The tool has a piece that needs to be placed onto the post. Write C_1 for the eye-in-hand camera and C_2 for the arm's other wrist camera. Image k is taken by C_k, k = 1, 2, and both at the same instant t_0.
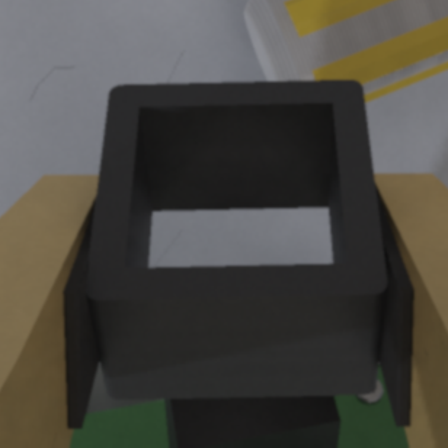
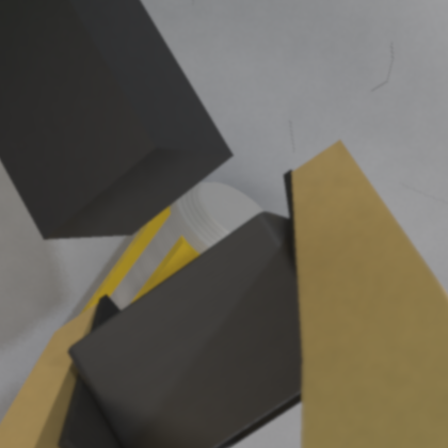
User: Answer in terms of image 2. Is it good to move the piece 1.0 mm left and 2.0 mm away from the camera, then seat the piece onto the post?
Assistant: Not yet. That move goes the wrong way. Turn the piece 11° counterclockwise, as seen from its tail end. Move the piece 1.0 mm left and 2.0 mm towards the camera. Then slide it straight on.
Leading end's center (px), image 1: (240, 283)
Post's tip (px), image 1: (244, 362)
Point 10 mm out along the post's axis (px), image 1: (244, 312)
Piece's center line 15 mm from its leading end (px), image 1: (236, 192)
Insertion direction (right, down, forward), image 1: [0.00, 0.74, 0.67]
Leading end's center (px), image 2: (203, 283)
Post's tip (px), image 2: (142, 196)
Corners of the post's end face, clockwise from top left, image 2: (43, 239), (155, 147), (234, 155), (131, 235)
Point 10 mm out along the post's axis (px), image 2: (184, 269)
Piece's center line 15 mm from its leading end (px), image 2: (272, 394)
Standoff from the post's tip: 12.1 mm
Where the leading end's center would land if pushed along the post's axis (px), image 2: (152, 196)
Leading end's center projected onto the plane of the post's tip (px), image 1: (240, 344)
